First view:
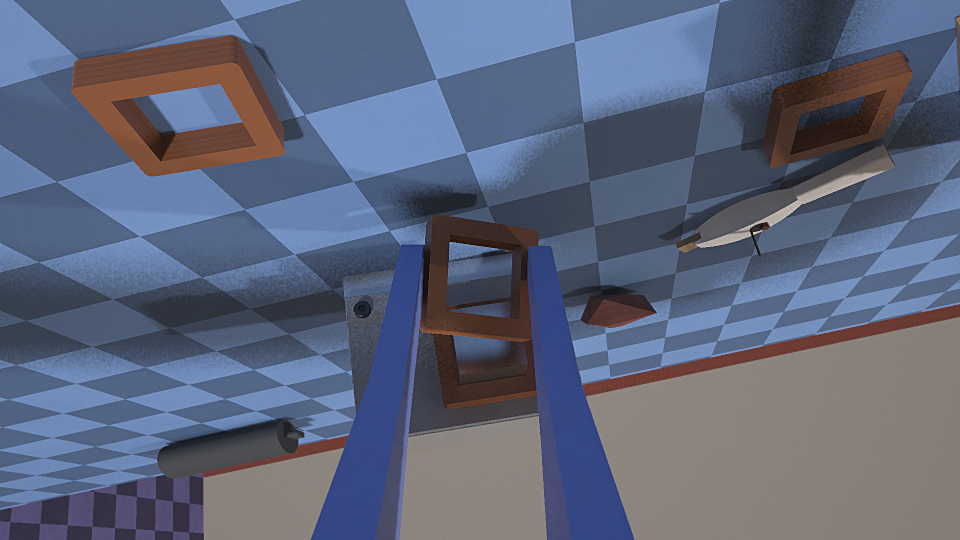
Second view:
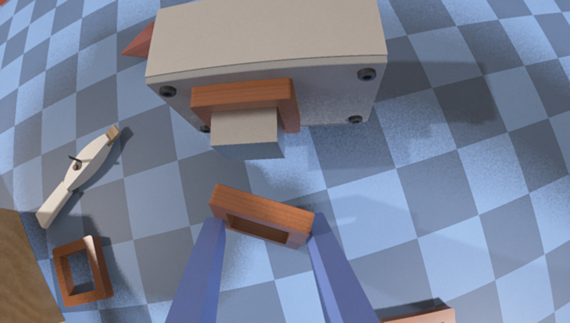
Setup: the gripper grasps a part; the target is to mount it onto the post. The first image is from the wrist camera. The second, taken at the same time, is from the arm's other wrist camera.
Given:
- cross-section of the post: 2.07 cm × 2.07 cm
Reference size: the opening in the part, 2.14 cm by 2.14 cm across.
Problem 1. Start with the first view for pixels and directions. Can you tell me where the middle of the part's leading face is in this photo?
(476, 281)
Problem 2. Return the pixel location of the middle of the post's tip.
(487, 336)
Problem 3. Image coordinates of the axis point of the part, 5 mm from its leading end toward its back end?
(482, 278)
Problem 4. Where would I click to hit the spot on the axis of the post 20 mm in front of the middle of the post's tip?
(491, 313)
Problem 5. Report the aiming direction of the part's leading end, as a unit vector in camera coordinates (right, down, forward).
[-0.34, 0.21, 0.92]
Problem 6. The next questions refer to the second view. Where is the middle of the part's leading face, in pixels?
(263, 211)
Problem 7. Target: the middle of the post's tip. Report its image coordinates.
(250, 152)
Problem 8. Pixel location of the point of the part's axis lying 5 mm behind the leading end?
(259, 224)
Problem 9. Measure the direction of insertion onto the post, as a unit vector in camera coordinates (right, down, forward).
[-0.03, -0.97, 0.23]
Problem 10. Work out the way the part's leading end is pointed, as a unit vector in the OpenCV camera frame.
[0.27, -0.87, 0.42]
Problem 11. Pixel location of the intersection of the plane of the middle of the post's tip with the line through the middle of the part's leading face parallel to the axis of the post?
(263, 159)
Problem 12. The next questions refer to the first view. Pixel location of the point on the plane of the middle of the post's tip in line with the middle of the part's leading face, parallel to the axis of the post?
(474, 305)
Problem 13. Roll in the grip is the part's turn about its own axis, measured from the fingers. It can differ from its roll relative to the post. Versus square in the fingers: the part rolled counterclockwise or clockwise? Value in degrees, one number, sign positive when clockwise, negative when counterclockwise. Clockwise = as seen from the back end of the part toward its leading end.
2
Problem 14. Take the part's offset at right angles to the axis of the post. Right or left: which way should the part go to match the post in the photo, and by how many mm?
Right, 5.1 mm
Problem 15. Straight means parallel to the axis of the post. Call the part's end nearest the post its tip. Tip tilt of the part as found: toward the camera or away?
As found, the tip is tilted 10° away from the camera.
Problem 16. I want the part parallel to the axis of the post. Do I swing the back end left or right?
Left
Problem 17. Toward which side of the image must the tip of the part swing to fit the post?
Right
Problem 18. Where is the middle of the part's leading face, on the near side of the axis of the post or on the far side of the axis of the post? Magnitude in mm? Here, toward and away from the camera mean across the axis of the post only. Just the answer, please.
9.5 mm to the far side
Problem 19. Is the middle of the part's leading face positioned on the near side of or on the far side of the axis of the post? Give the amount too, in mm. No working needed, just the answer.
9.5 mm to the far side
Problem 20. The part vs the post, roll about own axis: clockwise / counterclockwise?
Clockwise
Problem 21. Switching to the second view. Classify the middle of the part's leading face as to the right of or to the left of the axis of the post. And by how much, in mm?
4.4 mm right
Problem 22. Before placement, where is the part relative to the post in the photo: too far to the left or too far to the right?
It's too far to the right.
